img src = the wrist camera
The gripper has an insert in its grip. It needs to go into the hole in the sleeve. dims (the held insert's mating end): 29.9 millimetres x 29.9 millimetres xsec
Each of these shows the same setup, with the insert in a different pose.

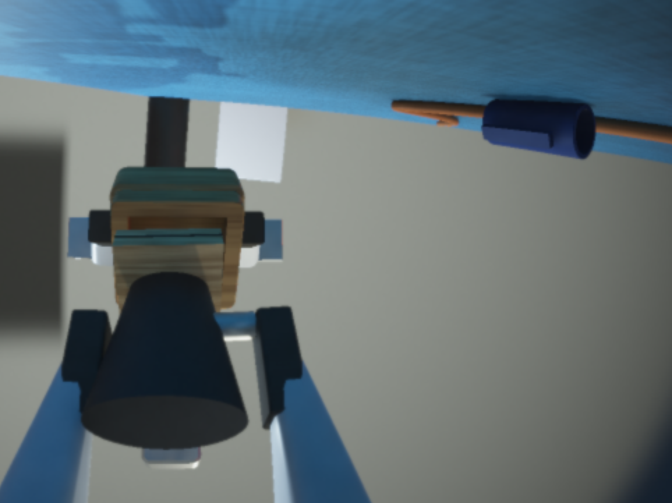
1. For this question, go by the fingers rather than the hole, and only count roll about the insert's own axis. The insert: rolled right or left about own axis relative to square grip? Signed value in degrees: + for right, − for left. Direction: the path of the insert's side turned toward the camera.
0
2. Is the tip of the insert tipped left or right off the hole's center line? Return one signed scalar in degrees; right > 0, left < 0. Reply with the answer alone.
0
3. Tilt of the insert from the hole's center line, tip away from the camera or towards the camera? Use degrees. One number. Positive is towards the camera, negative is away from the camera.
0
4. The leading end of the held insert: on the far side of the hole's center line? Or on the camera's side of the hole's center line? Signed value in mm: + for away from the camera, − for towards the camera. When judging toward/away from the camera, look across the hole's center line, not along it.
0.0
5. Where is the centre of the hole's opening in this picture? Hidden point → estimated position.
(176, 259)
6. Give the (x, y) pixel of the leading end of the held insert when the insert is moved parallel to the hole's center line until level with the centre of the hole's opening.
(170, 259)

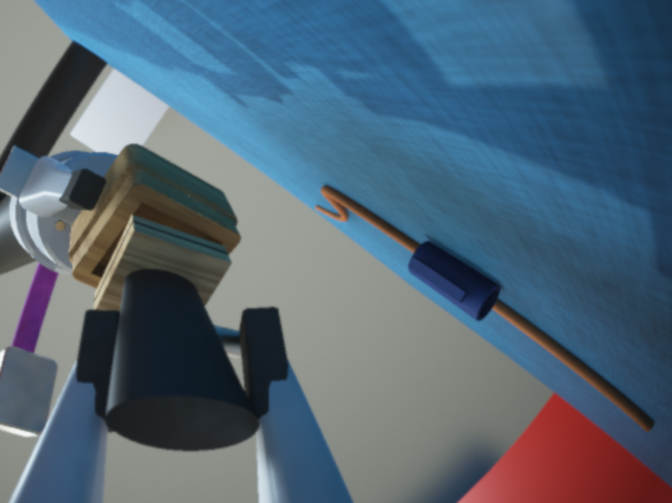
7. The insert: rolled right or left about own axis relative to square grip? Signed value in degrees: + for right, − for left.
27
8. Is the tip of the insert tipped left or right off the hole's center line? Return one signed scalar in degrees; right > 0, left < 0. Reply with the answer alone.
0
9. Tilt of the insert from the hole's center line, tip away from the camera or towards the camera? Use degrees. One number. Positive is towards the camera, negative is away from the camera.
-5
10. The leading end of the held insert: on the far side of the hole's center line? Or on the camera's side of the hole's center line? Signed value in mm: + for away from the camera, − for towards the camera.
-0.1
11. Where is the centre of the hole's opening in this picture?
(156, 258)
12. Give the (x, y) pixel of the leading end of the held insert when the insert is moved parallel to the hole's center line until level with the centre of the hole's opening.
(156, 258)

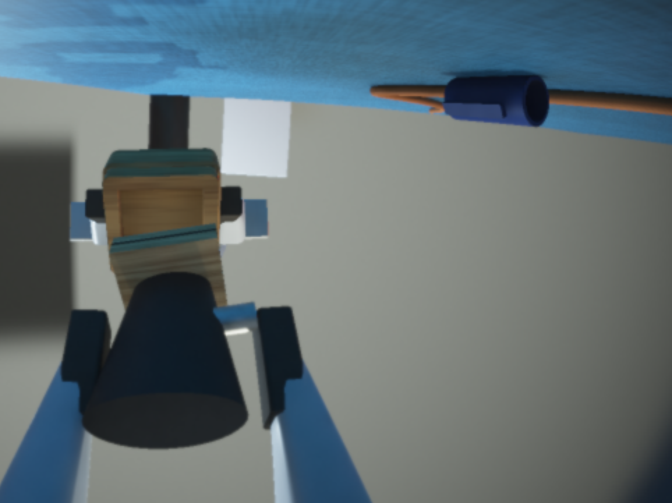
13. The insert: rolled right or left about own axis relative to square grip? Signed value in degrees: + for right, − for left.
-9
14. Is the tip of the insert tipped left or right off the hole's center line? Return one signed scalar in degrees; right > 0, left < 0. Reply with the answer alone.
1
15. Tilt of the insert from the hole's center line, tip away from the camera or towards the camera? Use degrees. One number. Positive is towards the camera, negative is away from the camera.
-1
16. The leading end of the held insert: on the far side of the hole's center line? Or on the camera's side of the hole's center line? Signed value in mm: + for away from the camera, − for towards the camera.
0.5
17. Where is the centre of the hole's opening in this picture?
(161, 228)
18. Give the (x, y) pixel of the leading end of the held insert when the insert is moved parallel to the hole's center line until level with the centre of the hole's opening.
(174, 230)

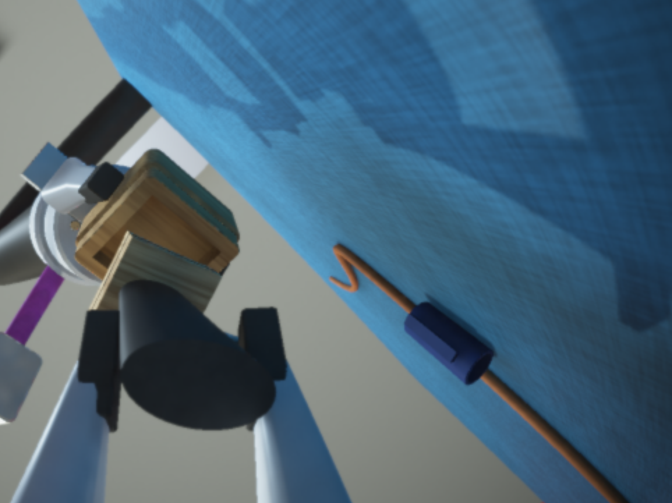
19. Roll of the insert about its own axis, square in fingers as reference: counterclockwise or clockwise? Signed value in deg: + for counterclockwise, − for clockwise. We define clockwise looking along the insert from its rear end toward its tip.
-28
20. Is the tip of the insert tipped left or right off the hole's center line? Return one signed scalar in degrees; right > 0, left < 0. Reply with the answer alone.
-12
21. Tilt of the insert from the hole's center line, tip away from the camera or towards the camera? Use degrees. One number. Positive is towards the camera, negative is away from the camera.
-16
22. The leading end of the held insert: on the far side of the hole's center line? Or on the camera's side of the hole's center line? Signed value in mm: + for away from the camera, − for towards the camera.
6.2
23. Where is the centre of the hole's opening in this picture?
(156, 255)
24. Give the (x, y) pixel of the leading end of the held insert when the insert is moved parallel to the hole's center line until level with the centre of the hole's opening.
(150, 270)

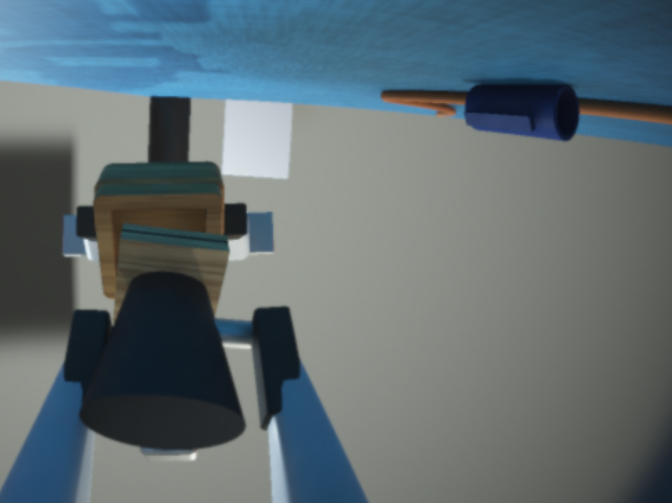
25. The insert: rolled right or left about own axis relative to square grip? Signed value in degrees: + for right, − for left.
9
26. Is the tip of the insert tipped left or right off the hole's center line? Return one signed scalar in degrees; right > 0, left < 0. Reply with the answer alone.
0
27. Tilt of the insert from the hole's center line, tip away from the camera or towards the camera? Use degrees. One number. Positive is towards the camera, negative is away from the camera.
0
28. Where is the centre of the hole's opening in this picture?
(159, 251)
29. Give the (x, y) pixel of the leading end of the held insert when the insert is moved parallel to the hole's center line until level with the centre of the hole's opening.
(169, 251)

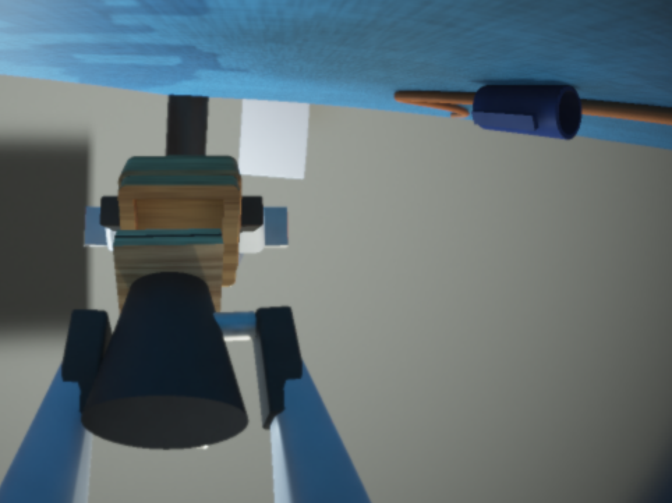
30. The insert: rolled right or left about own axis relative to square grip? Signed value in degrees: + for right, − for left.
0
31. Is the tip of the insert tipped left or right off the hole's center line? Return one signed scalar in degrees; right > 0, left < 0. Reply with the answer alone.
-3
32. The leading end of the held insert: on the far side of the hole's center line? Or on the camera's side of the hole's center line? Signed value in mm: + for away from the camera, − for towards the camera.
-0.1
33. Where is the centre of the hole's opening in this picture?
(179, 239)
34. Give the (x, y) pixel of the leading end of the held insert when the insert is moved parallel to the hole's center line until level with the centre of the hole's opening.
(173, 238)
